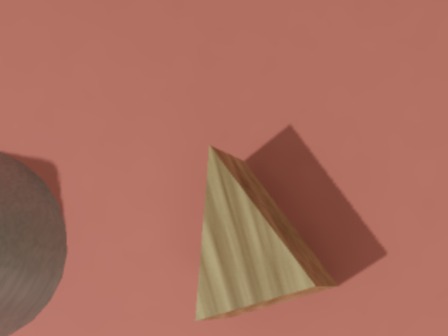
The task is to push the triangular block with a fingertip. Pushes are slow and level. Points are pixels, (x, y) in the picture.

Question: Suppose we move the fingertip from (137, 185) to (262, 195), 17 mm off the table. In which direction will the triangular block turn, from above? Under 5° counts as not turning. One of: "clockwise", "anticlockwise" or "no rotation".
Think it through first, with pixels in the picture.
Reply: In the picture, it goes mostly right.
The center of mass is at (256, 252).
The push's line passes above the center of mass.
Pushing right, above the center of mass, turns it clockwise.
Answer: clockwise
